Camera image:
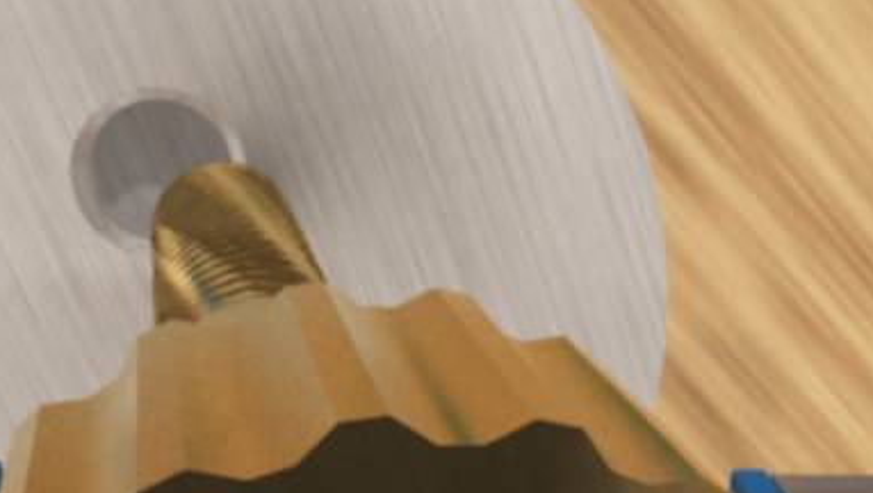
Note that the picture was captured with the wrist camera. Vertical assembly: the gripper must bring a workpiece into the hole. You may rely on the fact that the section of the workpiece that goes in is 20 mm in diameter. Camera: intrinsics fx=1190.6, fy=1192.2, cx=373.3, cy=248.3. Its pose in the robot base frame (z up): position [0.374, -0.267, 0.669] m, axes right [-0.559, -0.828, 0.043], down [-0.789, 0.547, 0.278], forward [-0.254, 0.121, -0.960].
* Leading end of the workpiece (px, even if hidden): (221, 229)
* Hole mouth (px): (158, 174)
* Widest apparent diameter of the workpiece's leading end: 131 px
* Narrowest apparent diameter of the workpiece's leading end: 125 px
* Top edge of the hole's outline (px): (154, 101)
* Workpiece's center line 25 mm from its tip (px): (236, 284)
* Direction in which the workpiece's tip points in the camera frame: [-0.19, -0.27, 0.94]
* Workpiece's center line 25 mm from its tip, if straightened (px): (205, 285)
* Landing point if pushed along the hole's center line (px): (225, 217)
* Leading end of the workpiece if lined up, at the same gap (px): (152, 185)
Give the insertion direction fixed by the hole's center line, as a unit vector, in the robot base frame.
[0.00, 0.00, -1.00]
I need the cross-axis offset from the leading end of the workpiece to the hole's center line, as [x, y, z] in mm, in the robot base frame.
[10.5, 4.1, 0.0]
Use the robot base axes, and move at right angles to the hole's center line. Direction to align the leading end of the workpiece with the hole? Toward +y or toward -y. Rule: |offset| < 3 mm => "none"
+y
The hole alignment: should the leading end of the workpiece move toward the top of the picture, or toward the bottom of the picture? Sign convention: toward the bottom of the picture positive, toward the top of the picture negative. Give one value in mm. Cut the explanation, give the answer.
-6.4
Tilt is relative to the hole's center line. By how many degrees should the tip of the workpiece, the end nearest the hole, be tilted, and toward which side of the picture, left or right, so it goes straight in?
8° to the right
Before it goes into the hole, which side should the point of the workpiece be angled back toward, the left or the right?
It should be angled back toward the right.
